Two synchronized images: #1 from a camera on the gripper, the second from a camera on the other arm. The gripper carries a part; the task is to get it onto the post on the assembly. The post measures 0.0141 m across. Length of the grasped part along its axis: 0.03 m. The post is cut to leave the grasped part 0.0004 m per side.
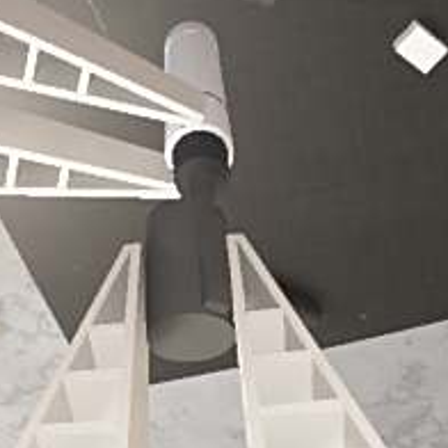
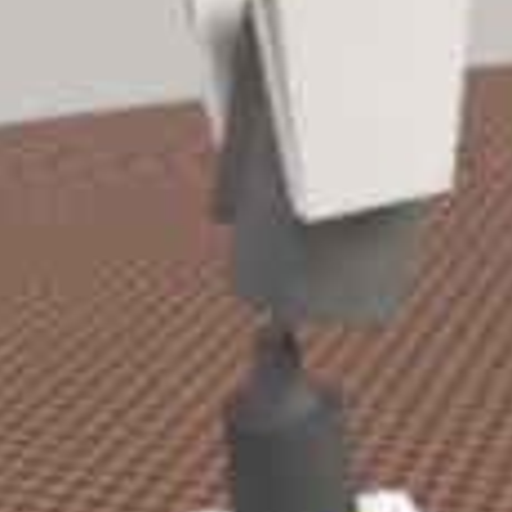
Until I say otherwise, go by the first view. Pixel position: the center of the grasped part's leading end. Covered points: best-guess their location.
x=185, y=222
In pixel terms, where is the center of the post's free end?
x=203, y=200
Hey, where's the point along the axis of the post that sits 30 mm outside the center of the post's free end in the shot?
x=209, y=280
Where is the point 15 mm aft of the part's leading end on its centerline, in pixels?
x=188, y=277
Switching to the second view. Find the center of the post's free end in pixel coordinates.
x=272, y=329
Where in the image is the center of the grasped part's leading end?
x=311, y=299
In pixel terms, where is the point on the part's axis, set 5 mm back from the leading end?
x=320, y=250
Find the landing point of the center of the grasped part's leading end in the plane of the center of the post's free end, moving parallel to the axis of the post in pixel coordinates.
x=316, y=335
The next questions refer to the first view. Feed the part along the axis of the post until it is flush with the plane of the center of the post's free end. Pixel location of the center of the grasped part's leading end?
x=185, y=213
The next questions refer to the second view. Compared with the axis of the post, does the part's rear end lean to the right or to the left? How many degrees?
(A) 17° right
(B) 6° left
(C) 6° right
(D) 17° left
A
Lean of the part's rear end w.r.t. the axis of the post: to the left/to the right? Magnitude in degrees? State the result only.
17° right
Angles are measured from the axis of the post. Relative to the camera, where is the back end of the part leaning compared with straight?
Away from the camera
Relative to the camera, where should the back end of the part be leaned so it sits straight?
Toward the camera
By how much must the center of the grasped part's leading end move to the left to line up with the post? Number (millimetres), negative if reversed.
4
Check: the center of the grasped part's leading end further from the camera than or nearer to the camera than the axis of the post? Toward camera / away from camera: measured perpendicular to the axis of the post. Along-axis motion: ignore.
nearer
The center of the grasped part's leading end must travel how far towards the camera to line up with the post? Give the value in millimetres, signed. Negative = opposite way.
-3
